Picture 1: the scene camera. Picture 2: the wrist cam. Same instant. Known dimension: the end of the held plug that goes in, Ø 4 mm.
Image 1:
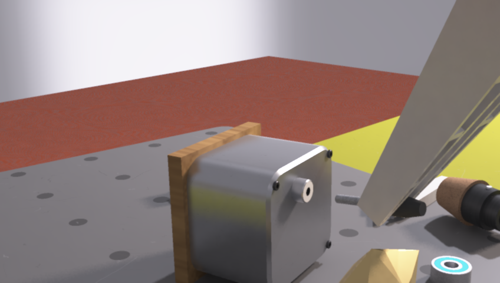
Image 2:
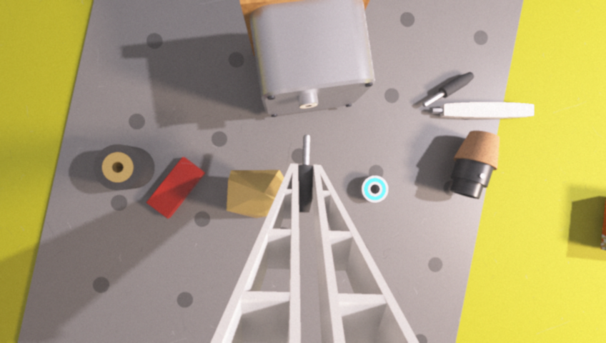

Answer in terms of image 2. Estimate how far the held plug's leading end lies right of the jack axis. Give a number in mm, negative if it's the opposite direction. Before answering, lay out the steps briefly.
Tip at [306, 135], jack at [308, 105]
Gap along the axis ≈ 16.7 mm
Pushed straight in, it lands at [302, 106]
Its miss has a component of 6.2 px left
Scale that way ≈ 1.74 px/mm
Offset = 6.2 / 1.74 = 3.6 mm
Final answer: -3.6
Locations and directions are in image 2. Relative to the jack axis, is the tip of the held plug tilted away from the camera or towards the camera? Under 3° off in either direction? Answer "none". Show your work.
If it were straight, the held plug would be seen about 84° from end-on
It's seen about 74° from end-on
Its rear end leans 84 - 74 = 10° towards the camera, so its tip points away from the camera
Final answer: Away
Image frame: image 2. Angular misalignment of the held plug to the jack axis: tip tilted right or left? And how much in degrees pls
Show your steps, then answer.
Tip at [306, 135]
30 mm back along its center line: [304, 187]
If it were straight, that would be at [314, 186]
The difference has a component of 9.3 px left
At about 1.77 px/mm, that's 9.3 / 1.77 = 5.3 mm
Its rear end leans asin(5.3 / 30) = 10° that way, so its tip points right
Final answer: Right, 10°
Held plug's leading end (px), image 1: [336, 198]
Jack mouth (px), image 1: [308, 191]
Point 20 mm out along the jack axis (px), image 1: [346, 199]
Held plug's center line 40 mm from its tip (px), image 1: [414, 207]
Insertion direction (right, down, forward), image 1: [-0.84, -0.13, 0.53]
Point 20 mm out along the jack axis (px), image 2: [313, 140]
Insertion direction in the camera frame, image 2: [-0.15, -0.99, -0.01]
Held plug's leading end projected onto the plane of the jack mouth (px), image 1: [304, 192]
